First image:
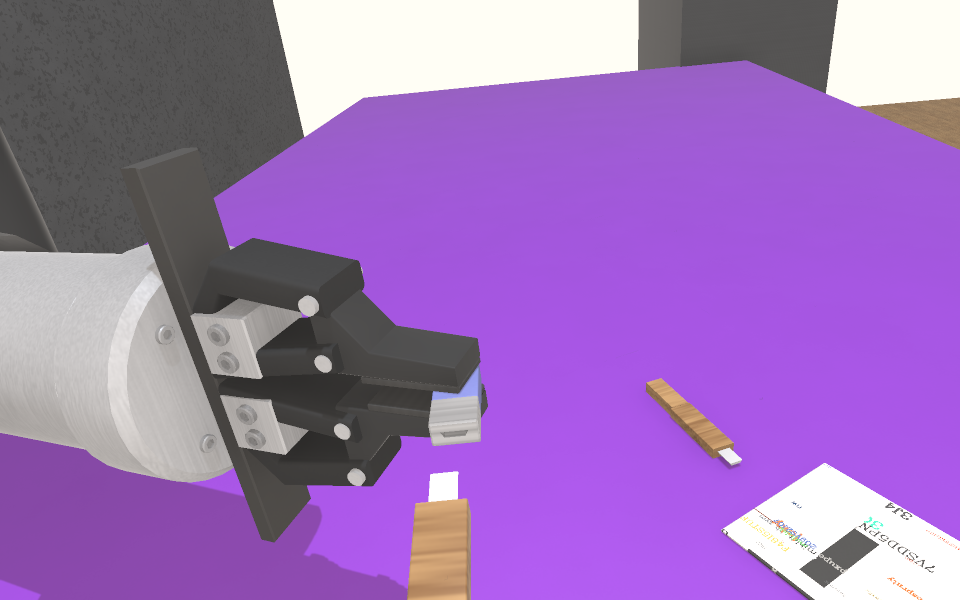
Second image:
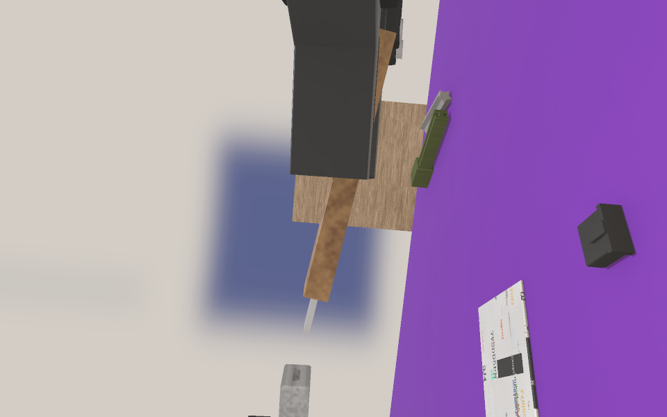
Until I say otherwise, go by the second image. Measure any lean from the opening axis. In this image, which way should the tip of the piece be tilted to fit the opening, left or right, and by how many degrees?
Right, 10 degrees

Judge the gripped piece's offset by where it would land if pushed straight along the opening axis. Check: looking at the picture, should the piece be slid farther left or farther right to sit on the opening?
Farther left

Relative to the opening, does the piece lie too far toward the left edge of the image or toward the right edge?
It lies too far toward the right edge.

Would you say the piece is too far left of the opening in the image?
No

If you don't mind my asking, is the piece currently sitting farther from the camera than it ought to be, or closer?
closer
